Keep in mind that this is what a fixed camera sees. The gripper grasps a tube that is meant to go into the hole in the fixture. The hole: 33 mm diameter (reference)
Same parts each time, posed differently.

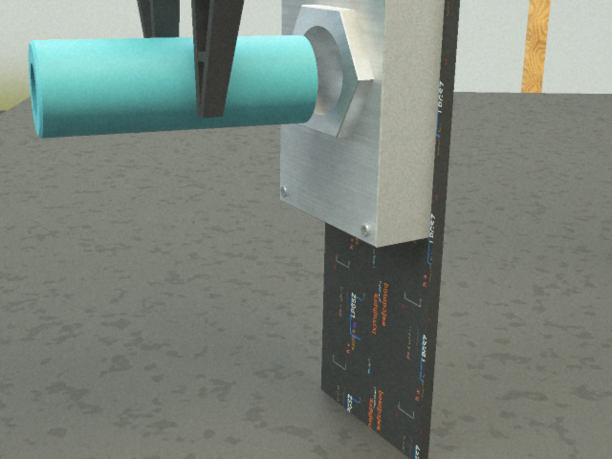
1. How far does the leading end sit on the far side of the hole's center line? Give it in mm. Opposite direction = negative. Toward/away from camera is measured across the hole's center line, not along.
-4.0
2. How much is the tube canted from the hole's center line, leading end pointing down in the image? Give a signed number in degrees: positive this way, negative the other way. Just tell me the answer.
2

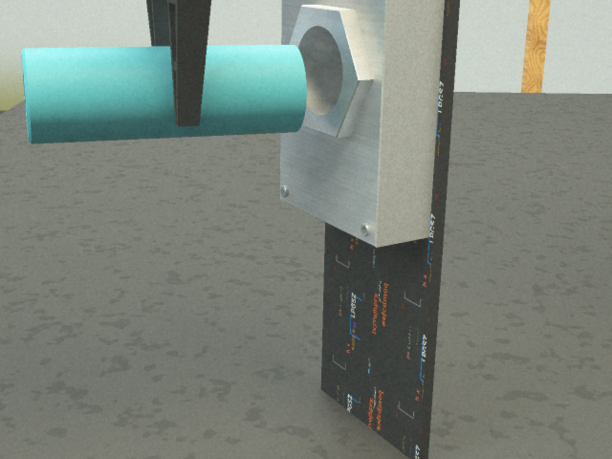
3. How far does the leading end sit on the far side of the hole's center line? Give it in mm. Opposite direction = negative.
-1.7
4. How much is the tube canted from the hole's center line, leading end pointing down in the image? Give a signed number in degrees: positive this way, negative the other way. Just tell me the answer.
3
